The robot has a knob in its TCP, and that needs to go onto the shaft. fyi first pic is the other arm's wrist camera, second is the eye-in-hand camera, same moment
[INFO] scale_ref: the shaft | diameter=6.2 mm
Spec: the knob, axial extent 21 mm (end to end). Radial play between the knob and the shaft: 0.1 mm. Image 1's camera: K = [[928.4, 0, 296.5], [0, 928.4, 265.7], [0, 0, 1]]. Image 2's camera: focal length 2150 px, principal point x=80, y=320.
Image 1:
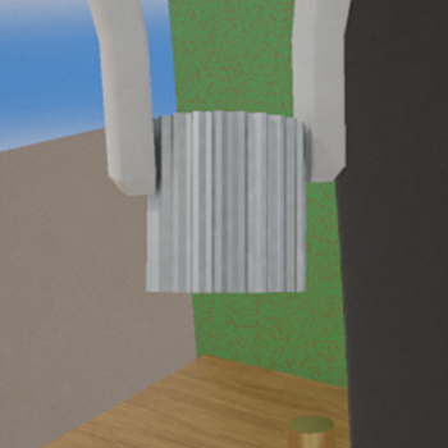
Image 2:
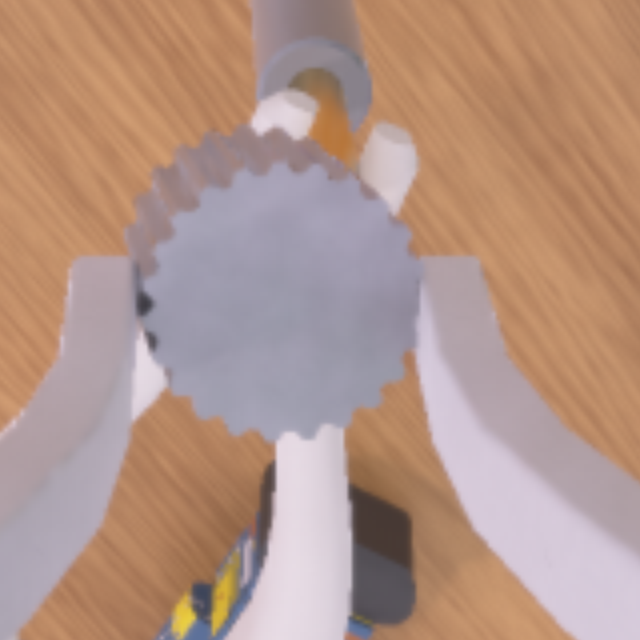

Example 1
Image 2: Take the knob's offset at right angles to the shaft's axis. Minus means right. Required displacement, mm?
-7 mm
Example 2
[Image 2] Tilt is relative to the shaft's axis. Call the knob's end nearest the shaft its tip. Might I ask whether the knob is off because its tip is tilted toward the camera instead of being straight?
No
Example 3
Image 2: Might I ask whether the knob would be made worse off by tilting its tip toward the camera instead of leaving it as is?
No
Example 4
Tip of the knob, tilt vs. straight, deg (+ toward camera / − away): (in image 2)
-11°
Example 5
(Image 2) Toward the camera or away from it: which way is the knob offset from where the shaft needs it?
Toward
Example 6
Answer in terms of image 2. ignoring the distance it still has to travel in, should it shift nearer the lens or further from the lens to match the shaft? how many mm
further from the lens, 8 mm
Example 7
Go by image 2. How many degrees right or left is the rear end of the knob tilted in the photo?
7° right.
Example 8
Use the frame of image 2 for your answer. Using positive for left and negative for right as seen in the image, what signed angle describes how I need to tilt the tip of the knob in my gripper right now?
-7°
